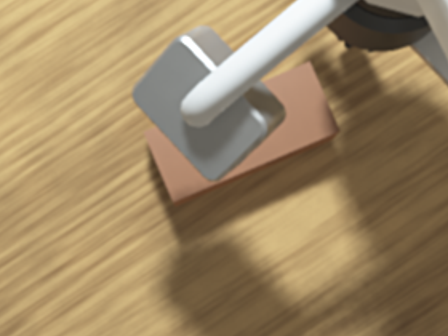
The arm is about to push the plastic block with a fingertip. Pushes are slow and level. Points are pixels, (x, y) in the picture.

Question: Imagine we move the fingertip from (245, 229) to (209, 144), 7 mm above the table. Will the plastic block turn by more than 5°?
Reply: Yes.
